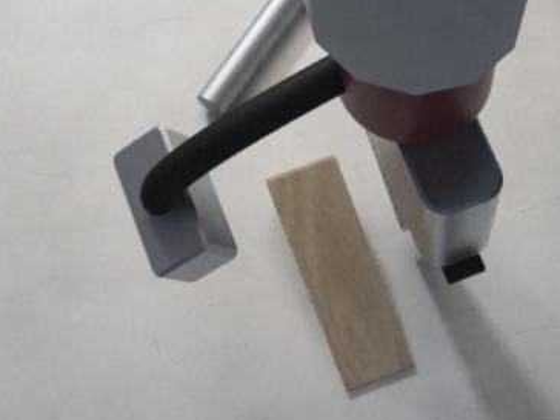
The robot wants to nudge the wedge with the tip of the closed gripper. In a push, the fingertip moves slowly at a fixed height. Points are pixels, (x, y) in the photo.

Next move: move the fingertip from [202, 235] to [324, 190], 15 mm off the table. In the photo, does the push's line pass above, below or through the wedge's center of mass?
Above it

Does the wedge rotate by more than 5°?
Yes.
